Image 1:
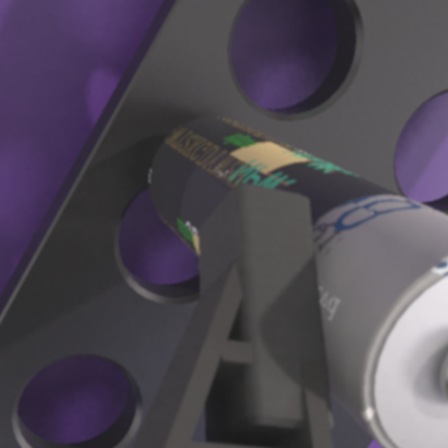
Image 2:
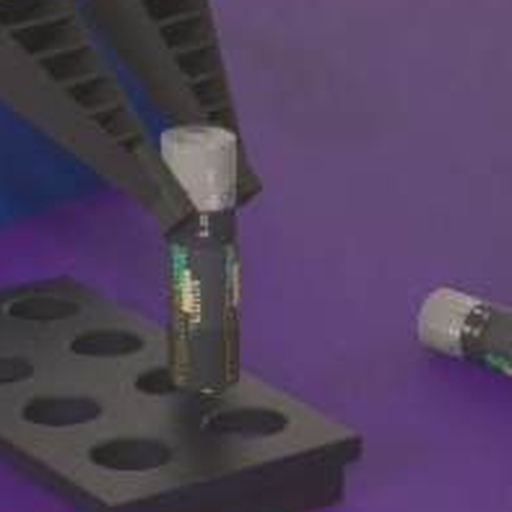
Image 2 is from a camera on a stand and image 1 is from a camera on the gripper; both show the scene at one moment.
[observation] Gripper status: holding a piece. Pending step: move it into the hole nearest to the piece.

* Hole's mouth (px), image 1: (182, 240)
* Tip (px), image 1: (208, 178)
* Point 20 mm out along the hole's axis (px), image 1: (222, 284)
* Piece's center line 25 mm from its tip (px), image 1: (272, 223)
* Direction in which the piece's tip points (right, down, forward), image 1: [-0.23, -0.34, 0.91]
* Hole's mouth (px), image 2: (173, 380)
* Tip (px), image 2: (203, 379)
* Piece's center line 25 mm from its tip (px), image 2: (201, 288)
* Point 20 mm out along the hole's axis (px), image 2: (170, 309)
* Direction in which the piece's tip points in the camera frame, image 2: [-0.06, 0.88, 0.47]
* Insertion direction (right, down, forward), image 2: [-0.06, 0.89, 0.46]
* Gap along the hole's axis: 0.0034 m
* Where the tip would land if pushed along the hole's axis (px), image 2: (204, 391)
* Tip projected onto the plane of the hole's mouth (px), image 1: (201, 173)
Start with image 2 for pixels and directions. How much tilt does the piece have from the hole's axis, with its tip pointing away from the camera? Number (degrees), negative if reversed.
1
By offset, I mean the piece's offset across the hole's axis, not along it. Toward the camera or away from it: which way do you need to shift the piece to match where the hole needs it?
Away
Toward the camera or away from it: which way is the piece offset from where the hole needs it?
Toward
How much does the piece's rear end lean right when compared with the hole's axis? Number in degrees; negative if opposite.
0
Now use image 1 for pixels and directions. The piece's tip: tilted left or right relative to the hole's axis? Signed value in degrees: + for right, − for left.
0
